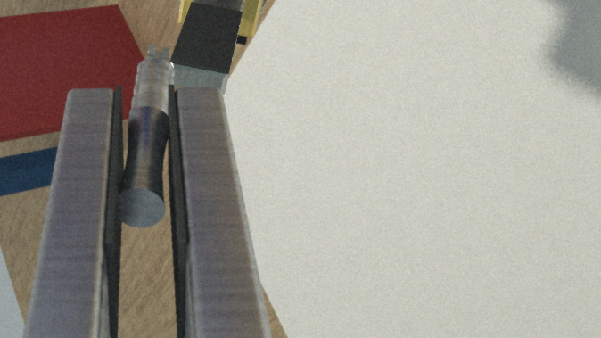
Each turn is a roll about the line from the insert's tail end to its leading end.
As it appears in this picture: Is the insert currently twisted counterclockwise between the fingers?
no

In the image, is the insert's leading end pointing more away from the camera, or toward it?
away
